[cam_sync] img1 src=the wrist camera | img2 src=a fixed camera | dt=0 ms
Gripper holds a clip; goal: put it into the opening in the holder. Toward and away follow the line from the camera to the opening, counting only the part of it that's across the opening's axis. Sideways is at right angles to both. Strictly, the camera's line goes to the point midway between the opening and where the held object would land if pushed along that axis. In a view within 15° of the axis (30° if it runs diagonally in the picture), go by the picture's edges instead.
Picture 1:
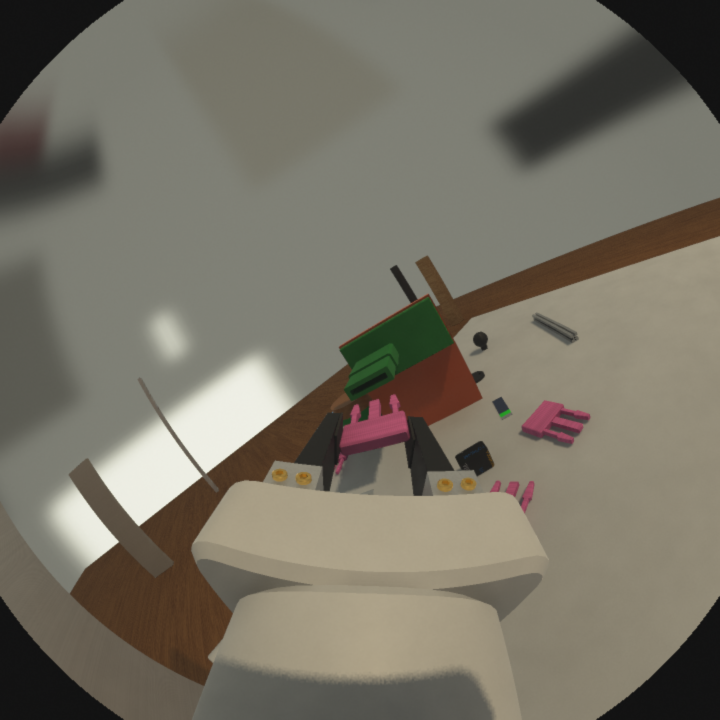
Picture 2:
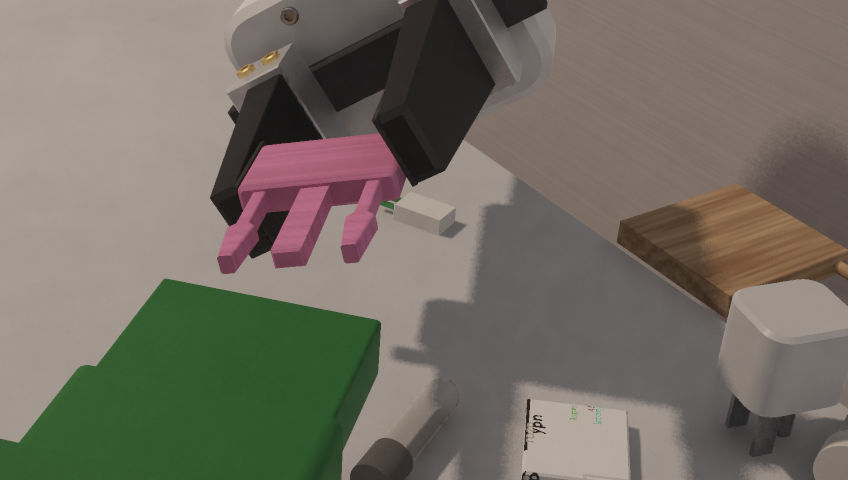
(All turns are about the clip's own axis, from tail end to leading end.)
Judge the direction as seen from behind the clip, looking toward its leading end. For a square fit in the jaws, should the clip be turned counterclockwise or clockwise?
clockwise
